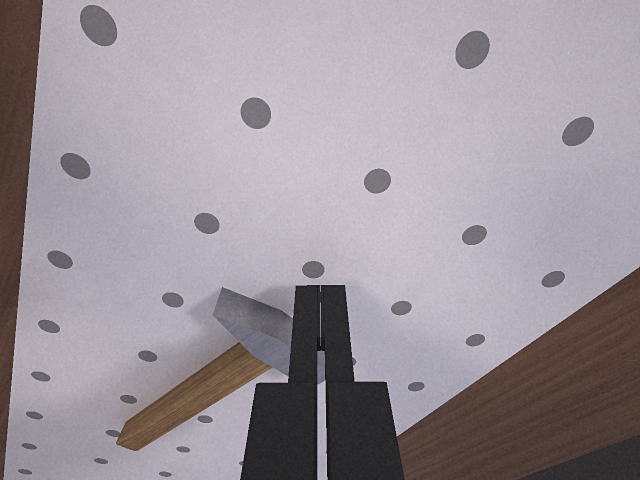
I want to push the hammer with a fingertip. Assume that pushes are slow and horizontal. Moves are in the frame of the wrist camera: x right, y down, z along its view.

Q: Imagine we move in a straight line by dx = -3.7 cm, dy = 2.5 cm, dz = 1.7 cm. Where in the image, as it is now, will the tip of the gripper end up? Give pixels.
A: (253, 332)

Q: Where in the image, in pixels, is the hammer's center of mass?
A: (271, 350)

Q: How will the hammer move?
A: It slides, and turns counterclockwise by about 25° (seen from above).

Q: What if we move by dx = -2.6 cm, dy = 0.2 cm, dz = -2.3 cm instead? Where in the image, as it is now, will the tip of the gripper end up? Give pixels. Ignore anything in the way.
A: (261, 305)

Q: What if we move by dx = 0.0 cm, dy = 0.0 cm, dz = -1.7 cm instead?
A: (321, 297)
